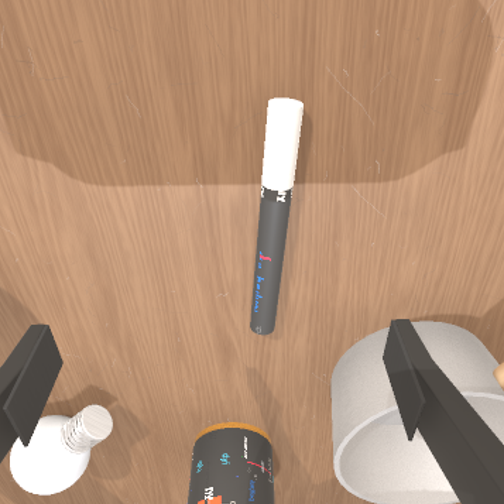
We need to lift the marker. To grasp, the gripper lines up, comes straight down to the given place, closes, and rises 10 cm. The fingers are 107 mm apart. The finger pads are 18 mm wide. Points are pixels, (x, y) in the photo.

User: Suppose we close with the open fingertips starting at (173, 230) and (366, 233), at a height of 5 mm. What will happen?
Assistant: It's held firmly, and lifts cleanly.
